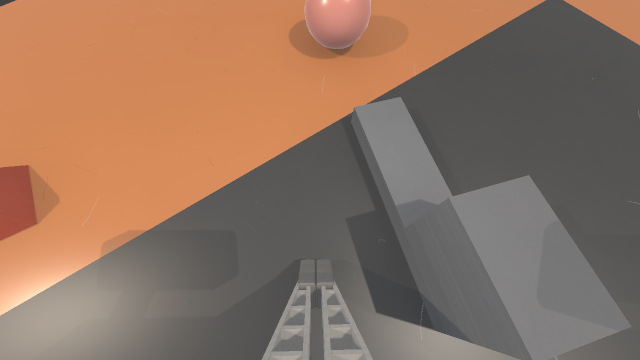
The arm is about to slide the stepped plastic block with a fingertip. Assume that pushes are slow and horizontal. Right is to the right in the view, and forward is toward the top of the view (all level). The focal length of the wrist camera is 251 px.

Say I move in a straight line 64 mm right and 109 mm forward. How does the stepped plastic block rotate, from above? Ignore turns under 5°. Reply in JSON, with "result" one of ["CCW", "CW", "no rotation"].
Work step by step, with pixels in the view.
The push goes from (315, 269) to (408, 105).
In the view, it goes mostly up.
The center of mass is at (446, 226). Projected to the push's height, it's at (429, 234).
The push's line passes left of the center of mass.
Pushing up, left of the center of mass, turns it clockwise.
Answer: {"result": "CW"}
